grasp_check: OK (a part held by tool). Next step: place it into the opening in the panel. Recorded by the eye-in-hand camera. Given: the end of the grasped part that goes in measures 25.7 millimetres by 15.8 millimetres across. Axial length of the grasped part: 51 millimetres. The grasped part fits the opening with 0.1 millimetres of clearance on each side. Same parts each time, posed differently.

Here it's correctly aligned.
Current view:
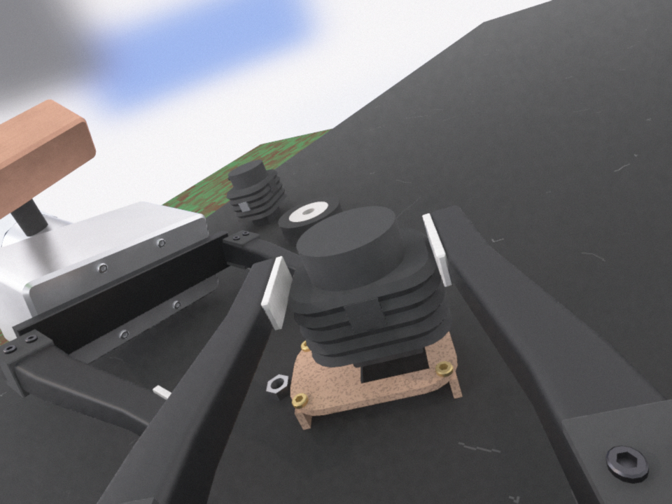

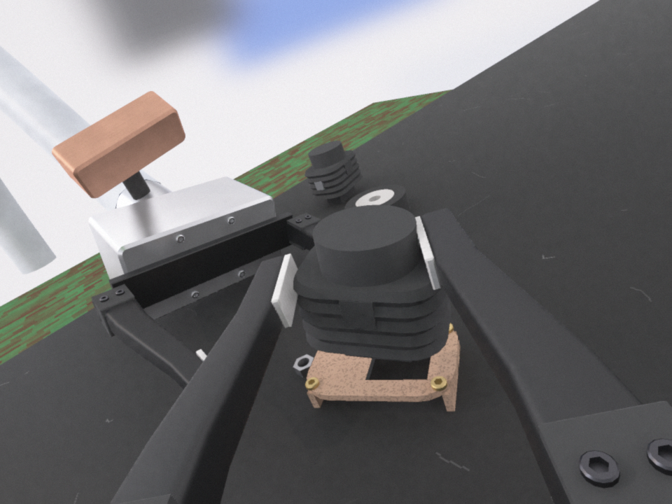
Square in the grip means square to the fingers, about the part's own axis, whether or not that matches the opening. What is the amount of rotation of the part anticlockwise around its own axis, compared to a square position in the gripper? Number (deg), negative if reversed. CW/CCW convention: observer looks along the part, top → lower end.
-16

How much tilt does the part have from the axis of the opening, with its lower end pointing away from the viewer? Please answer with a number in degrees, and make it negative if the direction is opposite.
4

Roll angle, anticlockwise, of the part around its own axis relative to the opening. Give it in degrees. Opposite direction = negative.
0
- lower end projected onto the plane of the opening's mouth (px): [395, 381]
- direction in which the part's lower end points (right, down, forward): [0.17, 0.85, 0.49]
